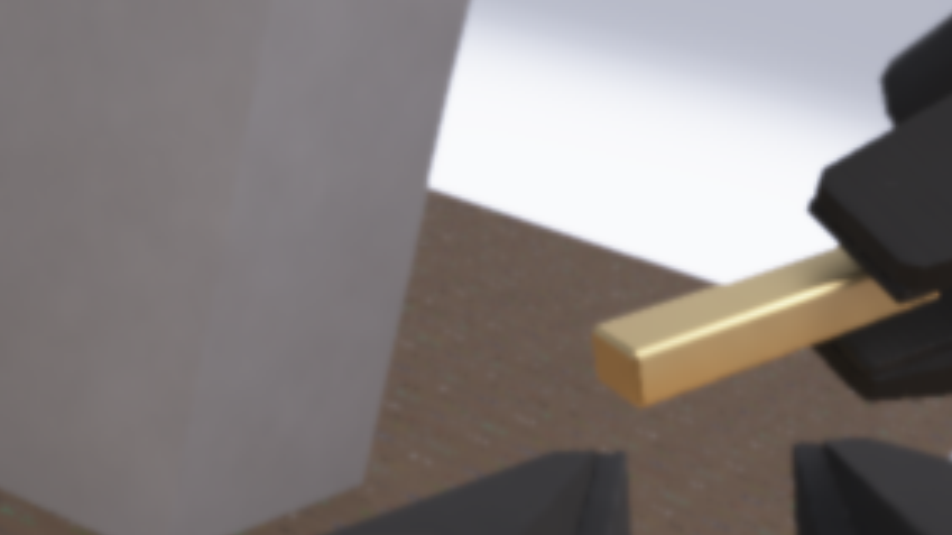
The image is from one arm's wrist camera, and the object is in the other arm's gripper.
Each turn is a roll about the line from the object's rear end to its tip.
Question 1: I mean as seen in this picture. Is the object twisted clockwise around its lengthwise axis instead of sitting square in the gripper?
no
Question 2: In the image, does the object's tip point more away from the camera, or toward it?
toward
